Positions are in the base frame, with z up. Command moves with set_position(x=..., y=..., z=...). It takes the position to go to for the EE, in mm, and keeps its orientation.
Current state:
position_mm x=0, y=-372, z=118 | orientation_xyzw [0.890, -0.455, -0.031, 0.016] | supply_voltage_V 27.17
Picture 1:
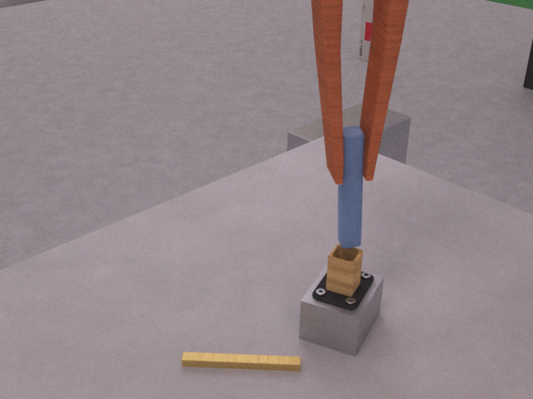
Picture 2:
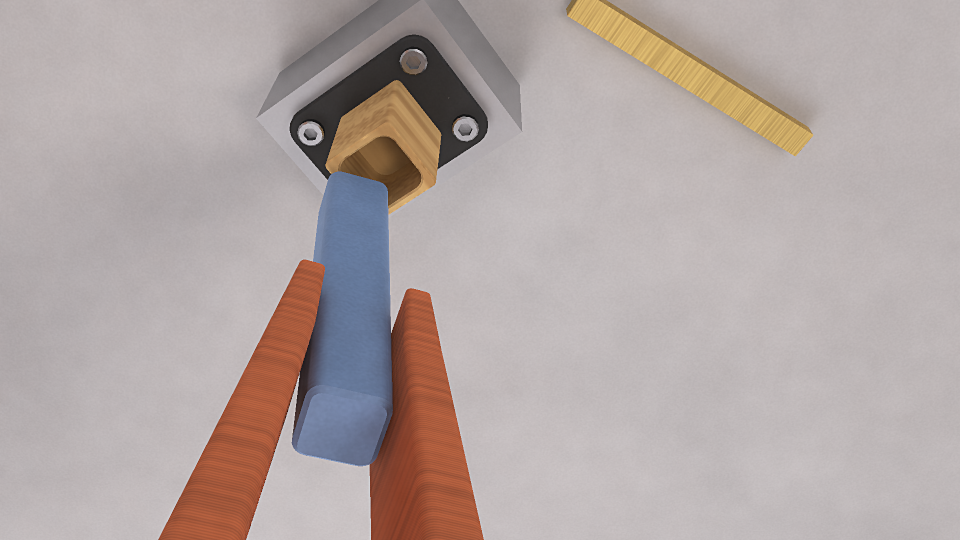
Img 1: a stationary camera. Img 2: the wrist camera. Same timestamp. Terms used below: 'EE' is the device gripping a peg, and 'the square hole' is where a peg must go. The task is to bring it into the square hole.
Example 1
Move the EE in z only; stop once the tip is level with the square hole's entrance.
set_position(x=0, y=-372, z=114)
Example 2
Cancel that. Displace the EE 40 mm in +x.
set_position(x=40, y=-372, z=118)
